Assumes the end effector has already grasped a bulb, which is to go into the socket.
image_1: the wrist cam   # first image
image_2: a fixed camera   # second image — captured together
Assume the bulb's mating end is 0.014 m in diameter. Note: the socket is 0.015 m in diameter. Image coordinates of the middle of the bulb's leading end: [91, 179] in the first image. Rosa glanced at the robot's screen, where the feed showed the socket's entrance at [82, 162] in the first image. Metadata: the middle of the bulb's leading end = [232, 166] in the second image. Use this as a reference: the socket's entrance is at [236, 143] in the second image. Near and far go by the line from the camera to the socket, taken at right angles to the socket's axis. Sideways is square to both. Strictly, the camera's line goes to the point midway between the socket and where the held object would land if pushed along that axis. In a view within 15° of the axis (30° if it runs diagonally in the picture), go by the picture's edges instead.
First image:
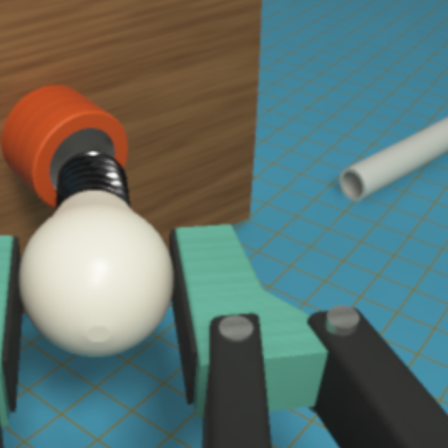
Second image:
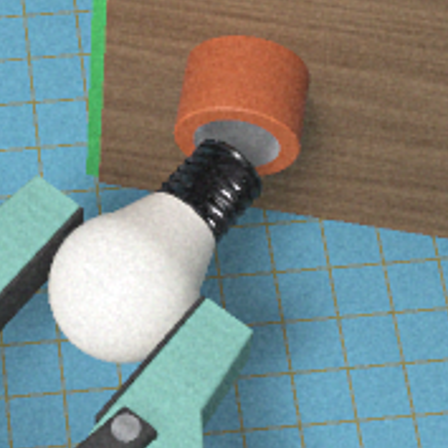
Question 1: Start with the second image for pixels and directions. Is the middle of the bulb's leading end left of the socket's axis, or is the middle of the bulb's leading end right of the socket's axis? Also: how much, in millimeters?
0.0 mm
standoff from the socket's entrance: 3.3 mm
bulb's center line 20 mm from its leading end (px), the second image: [160, 247]
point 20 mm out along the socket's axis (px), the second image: [219, 244]
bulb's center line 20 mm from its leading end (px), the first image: [94, 243]
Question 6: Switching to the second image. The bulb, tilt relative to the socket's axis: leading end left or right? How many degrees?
29 degrees right
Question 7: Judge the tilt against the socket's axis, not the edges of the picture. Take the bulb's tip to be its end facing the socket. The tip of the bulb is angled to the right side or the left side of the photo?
It is angled to the right side.
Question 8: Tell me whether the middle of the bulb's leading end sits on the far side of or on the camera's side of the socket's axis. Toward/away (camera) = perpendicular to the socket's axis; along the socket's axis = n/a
far side
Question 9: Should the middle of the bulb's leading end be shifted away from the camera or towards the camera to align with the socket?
towards
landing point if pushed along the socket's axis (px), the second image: [235, 150]
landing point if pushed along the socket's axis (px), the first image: [83, 172]
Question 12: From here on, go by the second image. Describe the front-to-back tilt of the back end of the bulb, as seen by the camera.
Leaning away from the camera
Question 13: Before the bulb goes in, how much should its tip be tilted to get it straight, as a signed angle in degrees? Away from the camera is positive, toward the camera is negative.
+2°
